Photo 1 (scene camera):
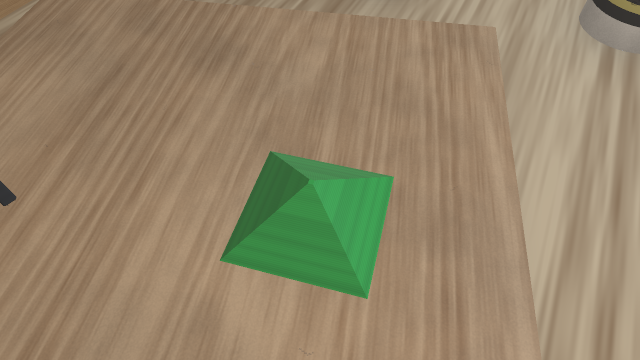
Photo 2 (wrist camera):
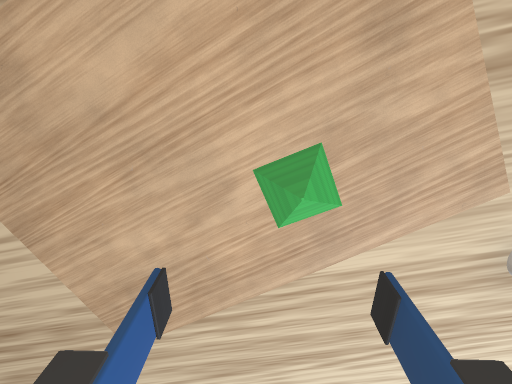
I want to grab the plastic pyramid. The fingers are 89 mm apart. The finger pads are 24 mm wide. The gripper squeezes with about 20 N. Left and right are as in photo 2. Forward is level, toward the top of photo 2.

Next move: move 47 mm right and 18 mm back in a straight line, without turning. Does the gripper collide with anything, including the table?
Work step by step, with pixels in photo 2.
Path of the gripper's tip: (271, 291) to (372, 324)
Height above the table: 109 mm to 109 mm
Nothing is in the way.
Answer: No
